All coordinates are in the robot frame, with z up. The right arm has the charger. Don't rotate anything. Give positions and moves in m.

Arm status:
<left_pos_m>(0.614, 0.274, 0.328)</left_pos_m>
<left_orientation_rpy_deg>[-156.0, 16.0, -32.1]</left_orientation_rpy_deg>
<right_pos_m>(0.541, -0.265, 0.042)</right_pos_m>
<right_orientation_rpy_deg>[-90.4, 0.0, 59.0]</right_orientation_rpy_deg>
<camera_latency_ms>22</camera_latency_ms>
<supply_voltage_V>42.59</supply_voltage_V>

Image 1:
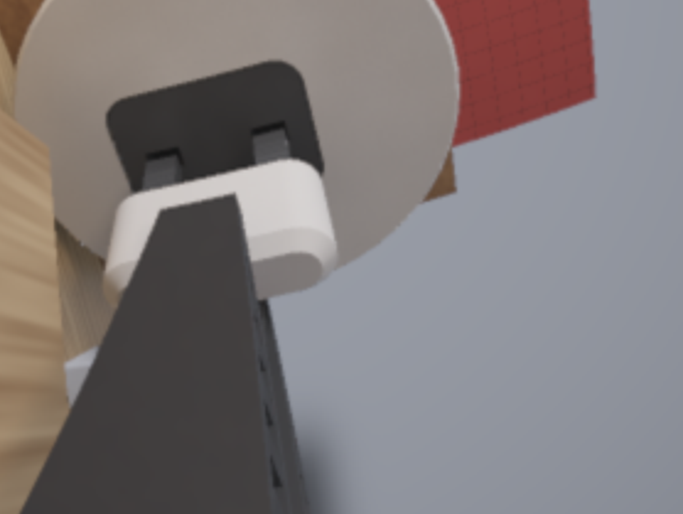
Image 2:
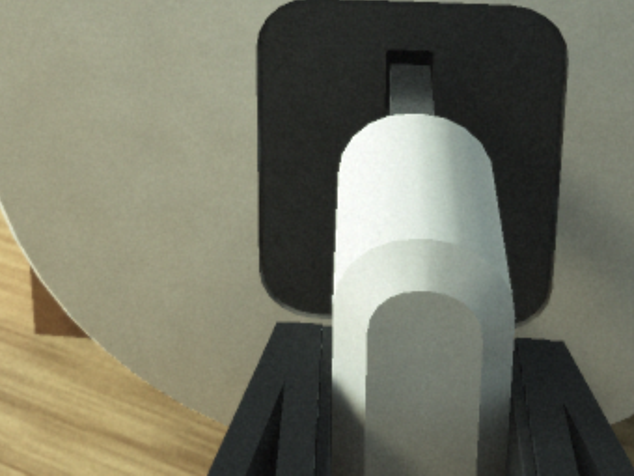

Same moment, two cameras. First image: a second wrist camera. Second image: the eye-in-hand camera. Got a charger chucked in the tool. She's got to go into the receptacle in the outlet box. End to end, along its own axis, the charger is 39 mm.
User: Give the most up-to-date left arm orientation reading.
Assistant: [-156.0, 16.0, -32.1]
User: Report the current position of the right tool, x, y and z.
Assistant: (0.541, -0.265, 0.042)
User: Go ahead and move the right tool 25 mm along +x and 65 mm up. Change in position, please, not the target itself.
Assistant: (0.025, 0.000, 0.065)
